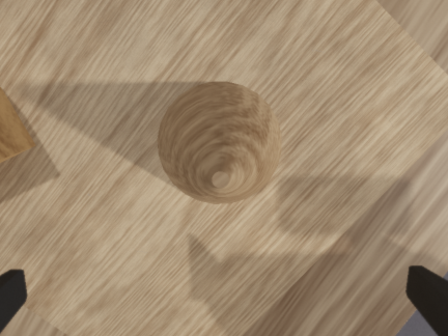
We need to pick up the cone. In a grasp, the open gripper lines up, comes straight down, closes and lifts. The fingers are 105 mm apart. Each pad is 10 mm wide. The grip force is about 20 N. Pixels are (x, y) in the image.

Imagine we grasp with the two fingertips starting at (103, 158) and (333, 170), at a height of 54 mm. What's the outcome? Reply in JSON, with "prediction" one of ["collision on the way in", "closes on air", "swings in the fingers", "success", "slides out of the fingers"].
{"prediction": "success"}
